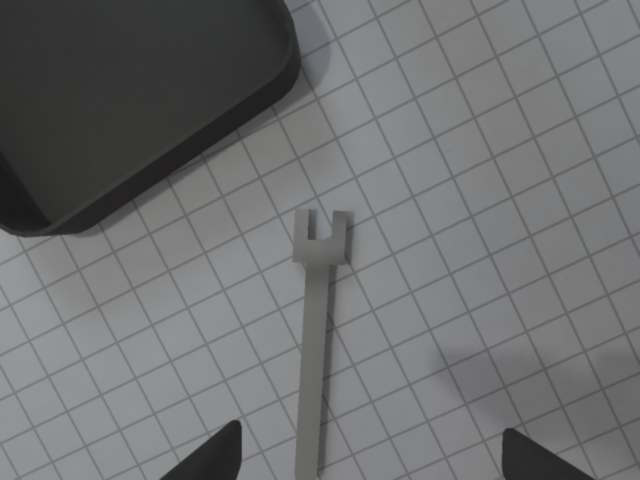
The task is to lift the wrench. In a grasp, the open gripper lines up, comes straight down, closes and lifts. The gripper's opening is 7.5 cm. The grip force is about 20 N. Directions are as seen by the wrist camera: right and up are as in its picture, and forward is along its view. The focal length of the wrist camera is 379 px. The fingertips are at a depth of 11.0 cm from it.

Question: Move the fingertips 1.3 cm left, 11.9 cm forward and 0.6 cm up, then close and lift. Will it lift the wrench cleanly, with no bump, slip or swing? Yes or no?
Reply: No

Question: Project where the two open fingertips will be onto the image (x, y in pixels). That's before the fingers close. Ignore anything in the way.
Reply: (260, 328) and (385, 330)

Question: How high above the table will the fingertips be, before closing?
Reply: 1.5 cm

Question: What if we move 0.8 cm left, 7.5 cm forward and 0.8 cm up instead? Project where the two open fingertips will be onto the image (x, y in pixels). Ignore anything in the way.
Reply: (257, 344) and (411, 347)

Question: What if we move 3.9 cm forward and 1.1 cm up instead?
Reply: (262, 362) and (453, 366)

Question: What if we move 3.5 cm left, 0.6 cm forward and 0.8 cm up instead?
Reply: (132, 404) and (375, 411)

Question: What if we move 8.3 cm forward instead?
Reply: (275, 355) and (422, 359)
